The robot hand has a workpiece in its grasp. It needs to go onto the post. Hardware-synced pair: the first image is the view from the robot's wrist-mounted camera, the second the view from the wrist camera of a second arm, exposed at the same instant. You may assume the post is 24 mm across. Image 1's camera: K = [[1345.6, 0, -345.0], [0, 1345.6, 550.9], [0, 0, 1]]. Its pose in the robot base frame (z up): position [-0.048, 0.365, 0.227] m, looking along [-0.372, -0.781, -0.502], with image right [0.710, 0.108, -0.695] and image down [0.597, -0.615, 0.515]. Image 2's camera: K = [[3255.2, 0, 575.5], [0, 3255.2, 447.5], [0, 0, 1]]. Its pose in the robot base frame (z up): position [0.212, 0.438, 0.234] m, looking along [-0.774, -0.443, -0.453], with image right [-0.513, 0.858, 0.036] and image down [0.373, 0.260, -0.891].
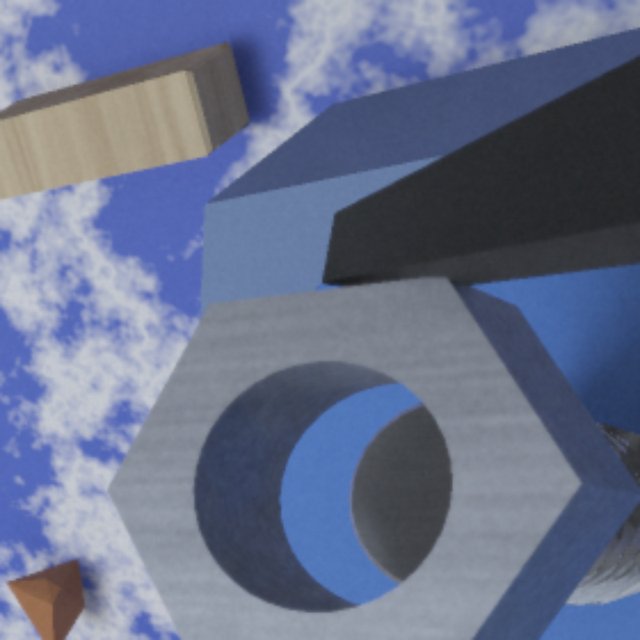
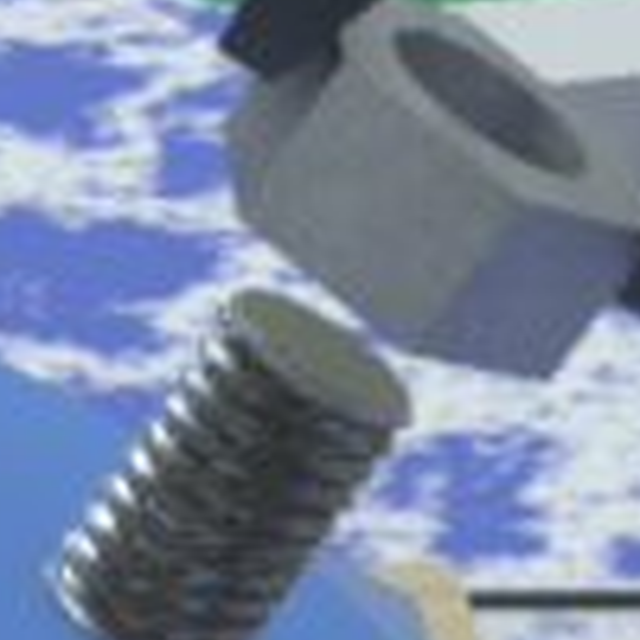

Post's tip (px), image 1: [449, 495]
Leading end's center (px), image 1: [395, 497]
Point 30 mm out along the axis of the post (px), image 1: [312, 476]
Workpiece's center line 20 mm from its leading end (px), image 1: [315, 487]
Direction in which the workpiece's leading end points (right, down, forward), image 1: [0.75, 0.02, 0.66]
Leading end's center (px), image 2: [382, 254]
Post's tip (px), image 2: [326, 350]
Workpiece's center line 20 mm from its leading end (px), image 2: [489, 105]
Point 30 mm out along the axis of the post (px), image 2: [484, 122]
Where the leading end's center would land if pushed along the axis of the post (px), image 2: [319, 345]
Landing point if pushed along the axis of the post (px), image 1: [446, 503]
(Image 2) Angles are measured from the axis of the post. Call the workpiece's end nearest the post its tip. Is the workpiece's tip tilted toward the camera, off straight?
No.
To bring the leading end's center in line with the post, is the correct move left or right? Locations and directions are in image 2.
Right
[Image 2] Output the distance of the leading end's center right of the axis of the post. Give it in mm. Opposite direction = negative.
-1
